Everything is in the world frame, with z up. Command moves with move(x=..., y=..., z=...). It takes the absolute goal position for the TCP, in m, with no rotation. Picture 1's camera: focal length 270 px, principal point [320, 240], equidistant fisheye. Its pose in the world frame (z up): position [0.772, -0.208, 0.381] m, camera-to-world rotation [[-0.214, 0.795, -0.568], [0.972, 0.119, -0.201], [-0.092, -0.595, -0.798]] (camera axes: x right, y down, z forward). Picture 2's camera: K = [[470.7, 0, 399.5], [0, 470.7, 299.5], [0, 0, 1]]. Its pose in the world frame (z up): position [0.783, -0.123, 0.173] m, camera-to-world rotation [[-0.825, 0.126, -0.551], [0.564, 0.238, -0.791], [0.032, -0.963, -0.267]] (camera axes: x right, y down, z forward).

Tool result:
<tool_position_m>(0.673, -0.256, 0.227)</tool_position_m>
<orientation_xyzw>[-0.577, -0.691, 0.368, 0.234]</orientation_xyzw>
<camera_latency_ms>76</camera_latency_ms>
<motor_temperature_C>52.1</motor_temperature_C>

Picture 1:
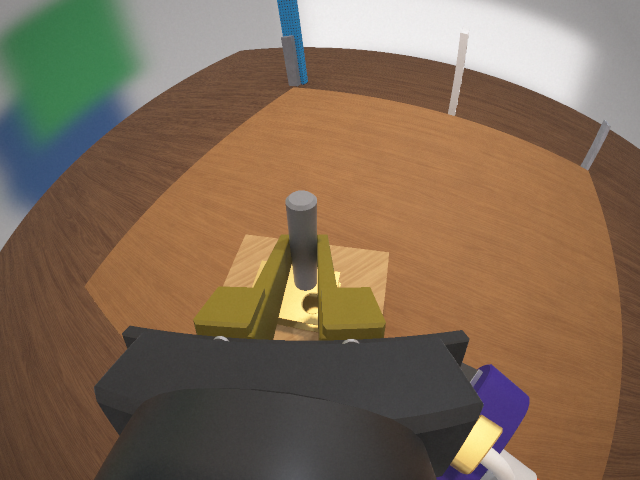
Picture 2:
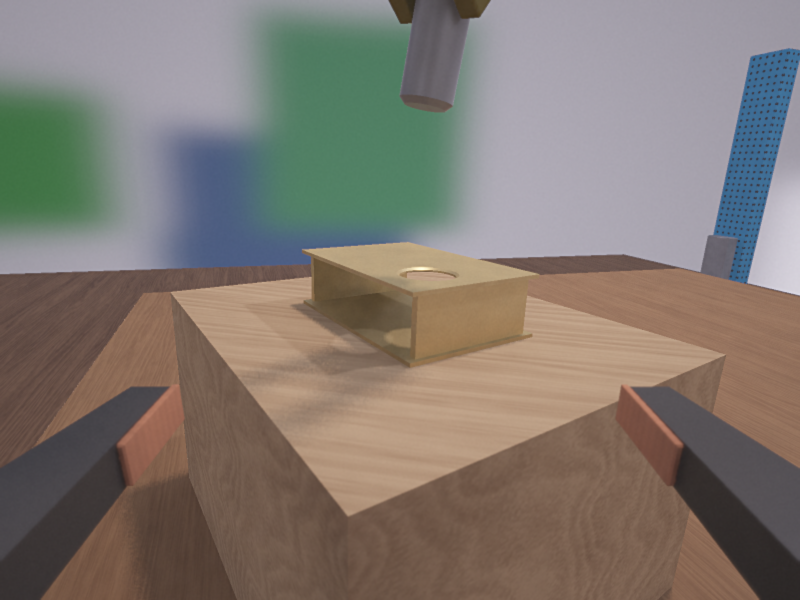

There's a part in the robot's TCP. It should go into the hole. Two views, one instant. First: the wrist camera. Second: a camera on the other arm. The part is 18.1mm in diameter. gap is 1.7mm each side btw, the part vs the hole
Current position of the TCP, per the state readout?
(0.673, -0.256, 0.227)
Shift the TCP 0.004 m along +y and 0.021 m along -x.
move(x=0.652, y=-0.252, z=0.227)
